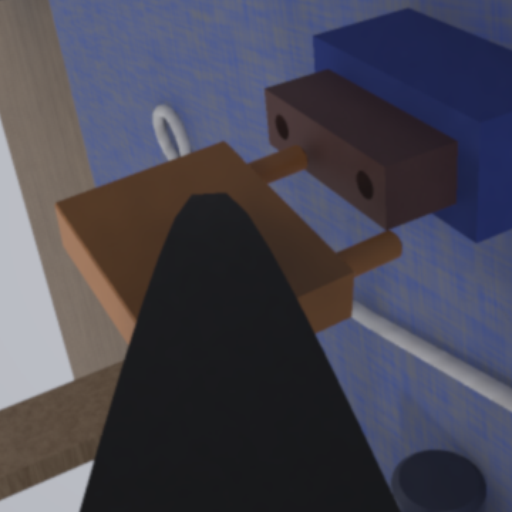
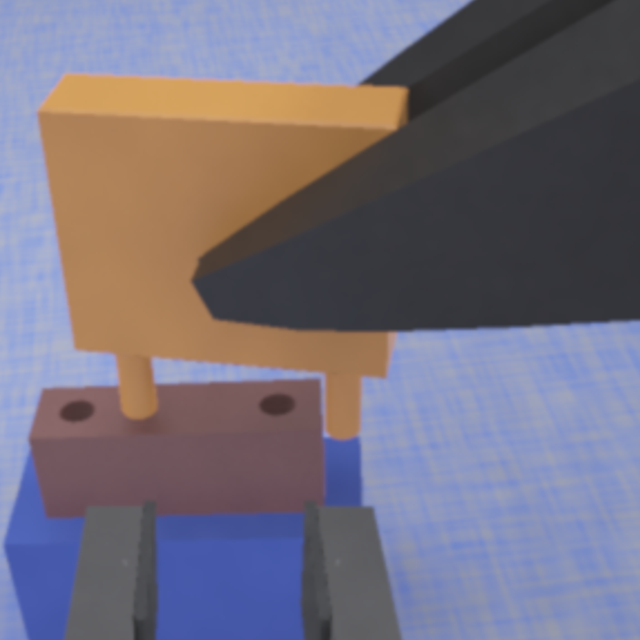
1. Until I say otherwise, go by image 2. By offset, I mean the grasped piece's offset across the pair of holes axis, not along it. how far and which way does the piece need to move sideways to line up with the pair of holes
9.3 mm left

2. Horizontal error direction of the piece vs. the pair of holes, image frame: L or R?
R

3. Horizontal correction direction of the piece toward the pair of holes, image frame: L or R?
L

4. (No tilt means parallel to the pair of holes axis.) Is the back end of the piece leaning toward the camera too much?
Yes

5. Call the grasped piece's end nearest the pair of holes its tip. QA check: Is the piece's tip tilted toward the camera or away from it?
The tip is tilted 1.5° away from the camera.

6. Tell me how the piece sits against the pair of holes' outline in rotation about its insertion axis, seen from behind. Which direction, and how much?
Clockwise, 9.7 degrees

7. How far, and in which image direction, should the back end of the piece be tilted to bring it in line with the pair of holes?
1.6° to the left

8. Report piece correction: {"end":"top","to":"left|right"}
{"end":"top","to":"left"}

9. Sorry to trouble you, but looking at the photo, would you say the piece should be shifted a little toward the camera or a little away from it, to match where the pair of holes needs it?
away

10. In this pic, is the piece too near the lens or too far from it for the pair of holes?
Too near
